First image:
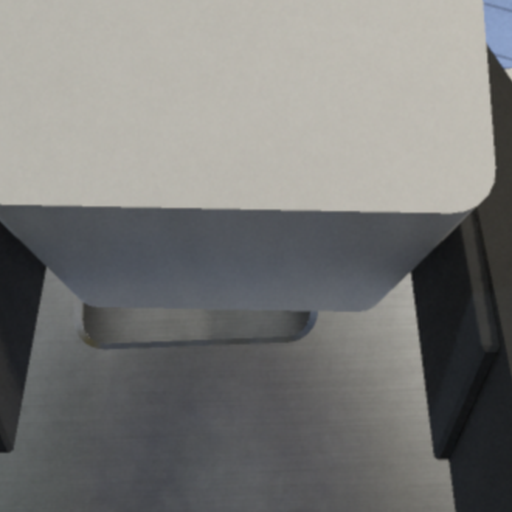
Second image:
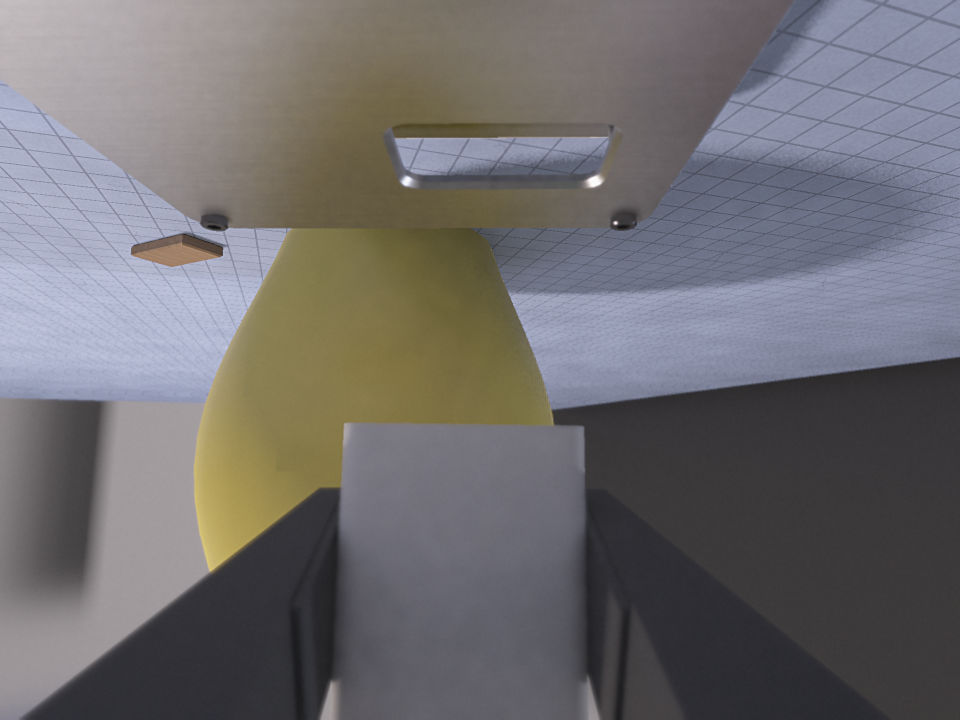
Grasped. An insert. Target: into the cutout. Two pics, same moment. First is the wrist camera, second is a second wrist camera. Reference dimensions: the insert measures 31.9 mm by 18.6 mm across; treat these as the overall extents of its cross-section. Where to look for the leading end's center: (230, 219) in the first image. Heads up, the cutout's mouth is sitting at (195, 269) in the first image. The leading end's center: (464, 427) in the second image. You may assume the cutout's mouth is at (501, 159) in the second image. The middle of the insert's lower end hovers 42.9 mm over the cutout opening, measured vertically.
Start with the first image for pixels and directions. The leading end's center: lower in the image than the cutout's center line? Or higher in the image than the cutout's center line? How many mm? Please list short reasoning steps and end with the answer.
Leading end at (230, 219), cutout at (195, 269)
Gap along the axis ≈ 42.9 mm
Pushed straight in, it lands at (231, 292)
Its miss has a component of 23.5 px toward the bottom of the picture
Scale that way ≈ 6.72 px/mm
Offset = 23.5 / 6.72 = 3.5 mm
Final answer: lower, 3.5 mm
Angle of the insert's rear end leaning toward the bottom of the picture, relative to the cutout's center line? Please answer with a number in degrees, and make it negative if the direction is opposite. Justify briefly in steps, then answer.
Leading end at (230, 219)
30 mm back along its center line: (230, 123)
If it were straight, that would be at (229, 116)
The difference has a component of 6.8 px toward the bottom of the picture
At about 12.75 px/mm, that's 6.8 / 12.75 = 0.5 mm
Its rear end leans asin(0.5 / 30) = 1° that way, so its leading end points toward the top of the picture
Final answer: 1
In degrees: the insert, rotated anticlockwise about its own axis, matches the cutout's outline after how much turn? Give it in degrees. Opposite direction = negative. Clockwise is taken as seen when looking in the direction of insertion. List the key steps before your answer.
Across its leading end, its midline runs from (76, 216) to (383, 222)
Matched to the cutout, that would run from (76, 224) to (382, 214)
So it's rolled about 3° clockwise
Final answer: 3
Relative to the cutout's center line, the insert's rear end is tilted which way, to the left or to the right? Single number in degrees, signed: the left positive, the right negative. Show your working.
Leading end at (230, 219)
30 mm back along its center line: (230, 123)
If it were straight, that would be at (229, 116)
The difference has a component of 1.3 px to the right
At about 13.62 px/mm, that's 1.3 / 13.62 = 0.1 mm
Its rear end leans asin(0.1 / 30) = 0° that way
Final answer: 0
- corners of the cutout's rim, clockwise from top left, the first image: (82, 206), (304, 198), (313, 334), (79, 343)
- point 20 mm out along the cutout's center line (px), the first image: (189, 237)
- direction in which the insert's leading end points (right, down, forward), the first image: [-0.02, 0.33, 0.94]
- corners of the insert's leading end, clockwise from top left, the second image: (340, 422), (587, 426), (564, 431), (363, 429)
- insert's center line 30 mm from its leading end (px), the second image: (460, 649)
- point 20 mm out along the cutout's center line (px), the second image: (501, 280)
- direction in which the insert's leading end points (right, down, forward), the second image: [0.01, -0.99, 0.17]
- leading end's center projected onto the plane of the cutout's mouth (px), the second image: (468, 148)
